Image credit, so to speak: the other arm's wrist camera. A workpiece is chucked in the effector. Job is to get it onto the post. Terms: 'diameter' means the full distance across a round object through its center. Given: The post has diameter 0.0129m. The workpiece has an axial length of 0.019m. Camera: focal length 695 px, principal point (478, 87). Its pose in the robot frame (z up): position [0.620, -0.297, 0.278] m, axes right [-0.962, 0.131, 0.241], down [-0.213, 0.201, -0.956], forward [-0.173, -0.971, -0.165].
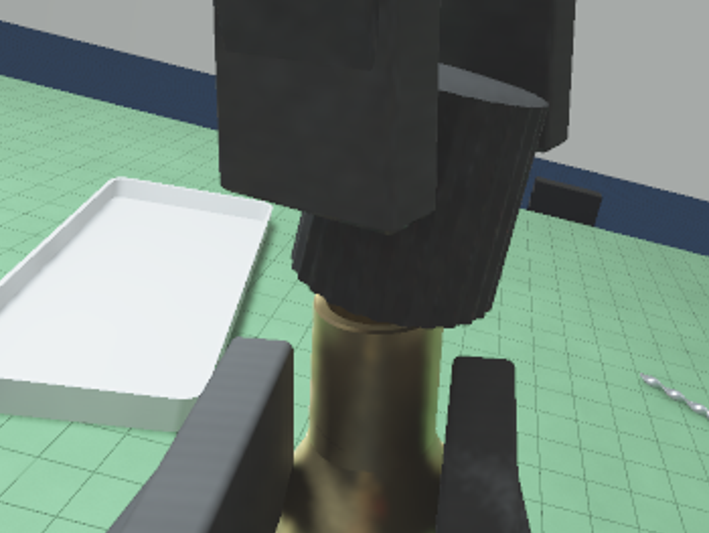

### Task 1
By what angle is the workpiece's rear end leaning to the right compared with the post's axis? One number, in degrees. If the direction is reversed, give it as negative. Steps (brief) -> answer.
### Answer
Leading end at (394, 274)
10 mm back along its center line: (420, 173)
If it were straight, that would be at (400, 172)
The difference has a component of 20.2 px to the right
At about 10.98 px/mm, that's 20.2 / 10.98 = 1.8 mm
Its rear end leans asin(1.8 / 10) = 10° that way, so its leading end points to the left
=> 10

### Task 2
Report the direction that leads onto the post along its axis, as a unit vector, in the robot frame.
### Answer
[-0.16, 0.01, -0.99]

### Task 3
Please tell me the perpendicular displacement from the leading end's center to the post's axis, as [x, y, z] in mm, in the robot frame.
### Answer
[1.1, -3.0, -0.2]

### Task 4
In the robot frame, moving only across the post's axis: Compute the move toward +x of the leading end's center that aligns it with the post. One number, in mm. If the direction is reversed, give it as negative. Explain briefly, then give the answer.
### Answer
Move to the right ≈ -1.2 mm, along [-0.99, 0.03, 0.16]
Move further from the camera ≈ 3.0 mm, along [-0.03, -1.00, -0.01]
x: -1.2 × -0.99 + 3.0 × -0.03 = 1.1 mm
=> 1.1

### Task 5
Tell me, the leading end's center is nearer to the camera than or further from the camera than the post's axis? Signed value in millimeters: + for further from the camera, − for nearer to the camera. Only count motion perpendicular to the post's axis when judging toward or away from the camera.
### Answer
-3.0

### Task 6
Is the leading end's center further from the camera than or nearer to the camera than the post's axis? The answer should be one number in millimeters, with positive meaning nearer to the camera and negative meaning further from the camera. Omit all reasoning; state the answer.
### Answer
3.0
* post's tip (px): (380, 297)
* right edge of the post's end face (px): (445, 299)
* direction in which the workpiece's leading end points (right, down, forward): [-0.26, 0.96, 0.12]
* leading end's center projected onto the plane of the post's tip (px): (391, 312)
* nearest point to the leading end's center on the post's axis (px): (382, 260)
